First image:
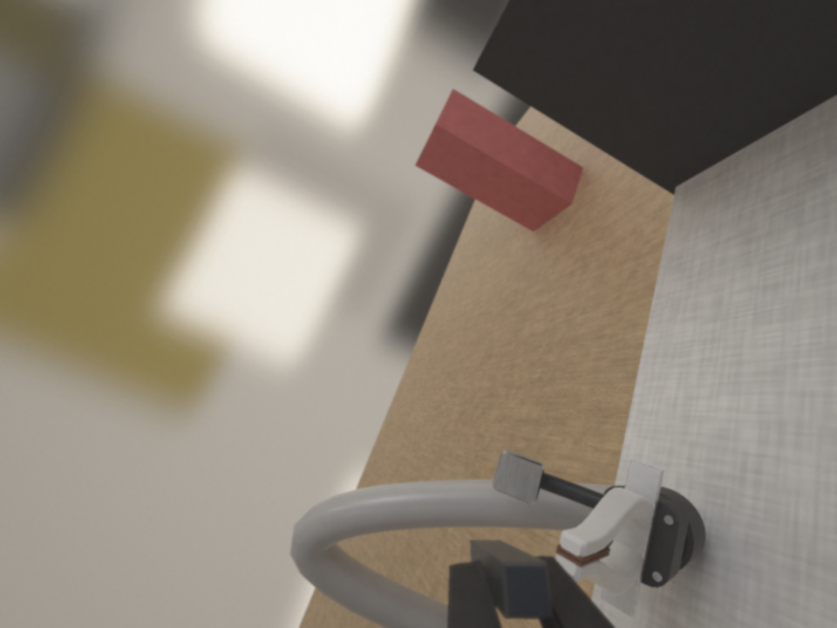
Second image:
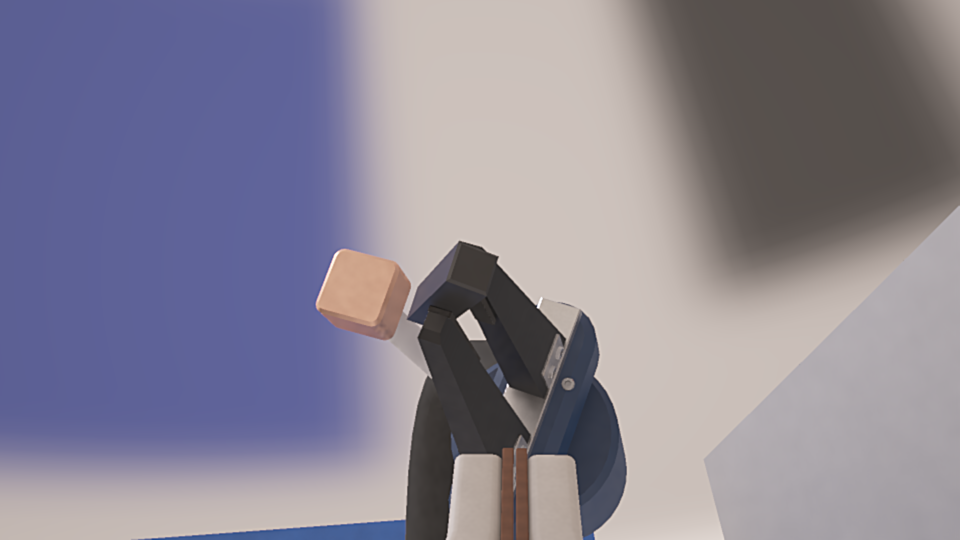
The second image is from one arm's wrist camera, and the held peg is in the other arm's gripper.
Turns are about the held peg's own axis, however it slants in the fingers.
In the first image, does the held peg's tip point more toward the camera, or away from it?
away

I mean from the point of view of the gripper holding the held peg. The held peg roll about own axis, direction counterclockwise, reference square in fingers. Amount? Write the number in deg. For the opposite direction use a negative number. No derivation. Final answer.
-4.9
